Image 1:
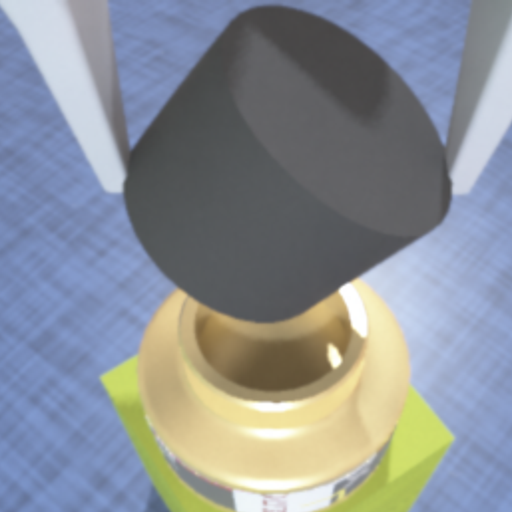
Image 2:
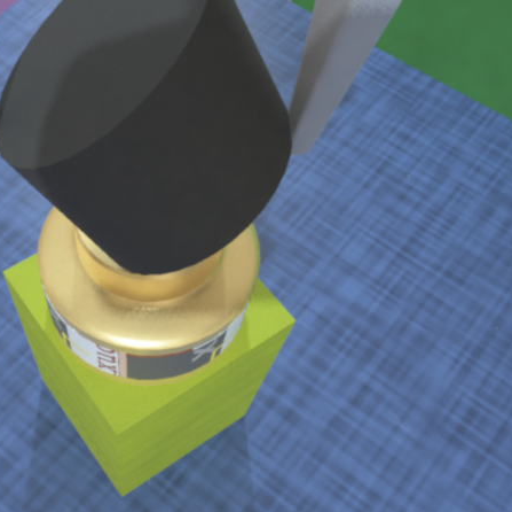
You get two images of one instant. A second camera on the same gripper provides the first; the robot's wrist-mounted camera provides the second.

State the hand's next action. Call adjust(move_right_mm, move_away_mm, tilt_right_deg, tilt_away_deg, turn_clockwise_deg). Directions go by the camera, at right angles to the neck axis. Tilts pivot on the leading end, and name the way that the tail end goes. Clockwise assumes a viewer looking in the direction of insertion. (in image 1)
adjust(5.8, -9.3, -34, 6, 0)

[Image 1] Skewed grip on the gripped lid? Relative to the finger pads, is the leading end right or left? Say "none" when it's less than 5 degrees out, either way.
Left

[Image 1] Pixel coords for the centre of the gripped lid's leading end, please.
[235, 214]

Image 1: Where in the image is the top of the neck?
[273, 321]

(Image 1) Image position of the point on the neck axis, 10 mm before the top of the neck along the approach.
[273, 289]

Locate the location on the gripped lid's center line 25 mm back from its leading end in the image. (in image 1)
[330, 126]

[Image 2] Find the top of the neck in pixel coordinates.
[150, 211]

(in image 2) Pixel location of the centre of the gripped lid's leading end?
[187, 180]

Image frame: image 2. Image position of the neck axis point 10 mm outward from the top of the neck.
[152, 178]

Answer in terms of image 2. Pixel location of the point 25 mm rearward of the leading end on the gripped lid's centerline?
[106, 72]

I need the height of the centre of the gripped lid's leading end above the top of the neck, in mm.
19.3 mm

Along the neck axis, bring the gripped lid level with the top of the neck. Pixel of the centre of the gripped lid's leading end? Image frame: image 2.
[179, 245]

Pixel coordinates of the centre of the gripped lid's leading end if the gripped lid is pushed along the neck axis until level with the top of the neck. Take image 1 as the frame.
[240, 282]

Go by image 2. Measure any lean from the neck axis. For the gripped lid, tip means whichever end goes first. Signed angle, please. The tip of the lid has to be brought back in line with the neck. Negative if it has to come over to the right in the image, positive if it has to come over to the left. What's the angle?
35°

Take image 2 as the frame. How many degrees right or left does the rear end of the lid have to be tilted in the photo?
35° right.
